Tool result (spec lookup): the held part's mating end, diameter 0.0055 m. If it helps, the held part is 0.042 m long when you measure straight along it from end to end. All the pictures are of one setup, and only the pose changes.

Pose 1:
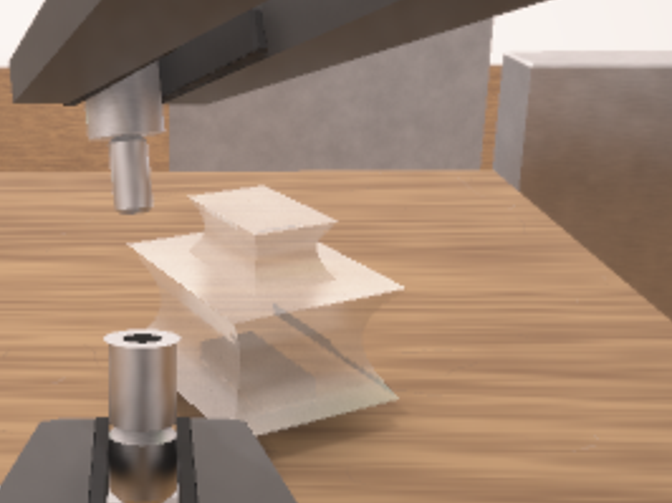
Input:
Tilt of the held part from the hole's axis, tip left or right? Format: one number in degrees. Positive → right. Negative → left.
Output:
6

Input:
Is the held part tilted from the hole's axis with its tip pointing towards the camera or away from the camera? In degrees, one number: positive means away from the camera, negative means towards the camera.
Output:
-5

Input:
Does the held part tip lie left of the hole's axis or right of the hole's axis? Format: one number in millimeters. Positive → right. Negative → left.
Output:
-1.0

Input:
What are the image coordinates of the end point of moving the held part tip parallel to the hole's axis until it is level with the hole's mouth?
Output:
(135, 339)

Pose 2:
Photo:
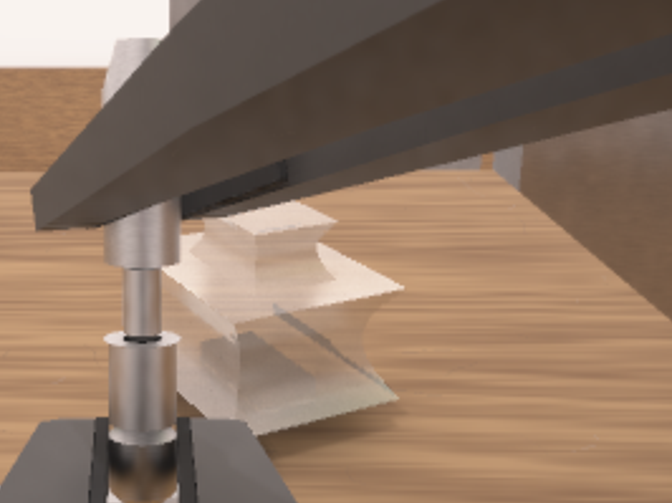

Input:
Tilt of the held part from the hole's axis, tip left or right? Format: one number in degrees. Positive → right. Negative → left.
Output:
0

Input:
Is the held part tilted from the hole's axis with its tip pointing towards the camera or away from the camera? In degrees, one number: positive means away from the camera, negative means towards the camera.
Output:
0

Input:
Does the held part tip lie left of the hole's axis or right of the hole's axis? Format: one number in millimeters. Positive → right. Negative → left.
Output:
0.0

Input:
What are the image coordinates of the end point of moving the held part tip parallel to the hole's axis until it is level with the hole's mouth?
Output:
(142, 338)

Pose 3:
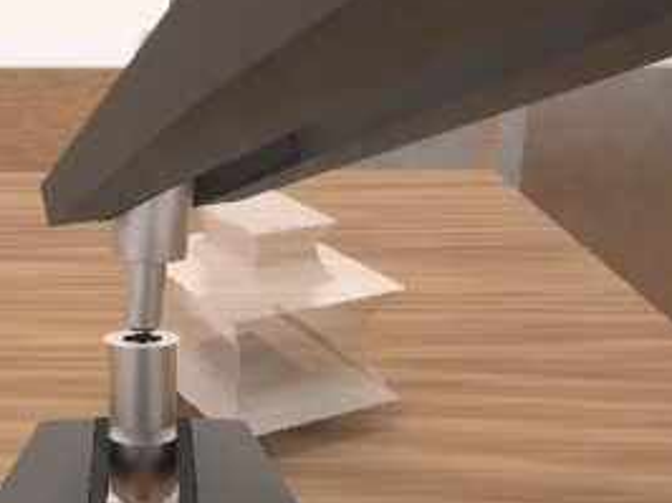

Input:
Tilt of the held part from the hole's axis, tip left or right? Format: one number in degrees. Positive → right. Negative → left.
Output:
-5

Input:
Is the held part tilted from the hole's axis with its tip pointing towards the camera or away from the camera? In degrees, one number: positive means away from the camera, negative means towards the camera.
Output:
3

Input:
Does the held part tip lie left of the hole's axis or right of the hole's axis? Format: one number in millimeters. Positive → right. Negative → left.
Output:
-0.1

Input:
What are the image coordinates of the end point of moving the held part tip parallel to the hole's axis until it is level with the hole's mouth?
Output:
(141, 338)

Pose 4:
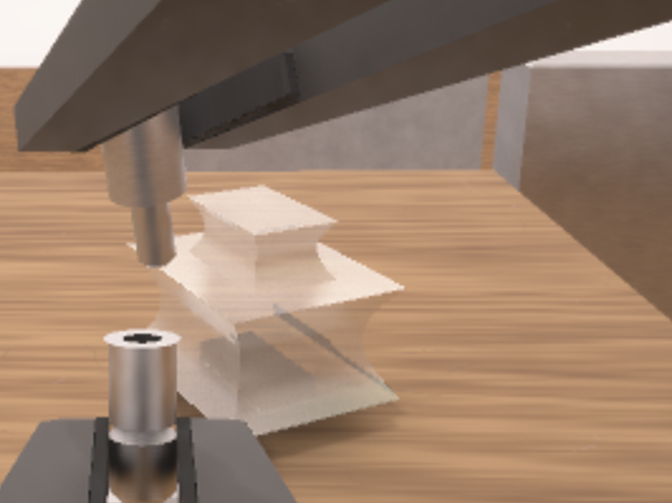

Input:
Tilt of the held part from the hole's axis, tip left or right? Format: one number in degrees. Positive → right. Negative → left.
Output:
7

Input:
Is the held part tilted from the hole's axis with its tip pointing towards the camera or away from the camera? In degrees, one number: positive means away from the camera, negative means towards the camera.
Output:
18

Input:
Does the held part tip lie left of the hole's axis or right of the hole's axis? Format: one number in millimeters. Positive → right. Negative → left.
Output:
2.2

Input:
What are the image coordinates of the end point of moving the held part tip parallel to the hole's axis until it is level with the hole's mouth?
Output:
(157, 340)
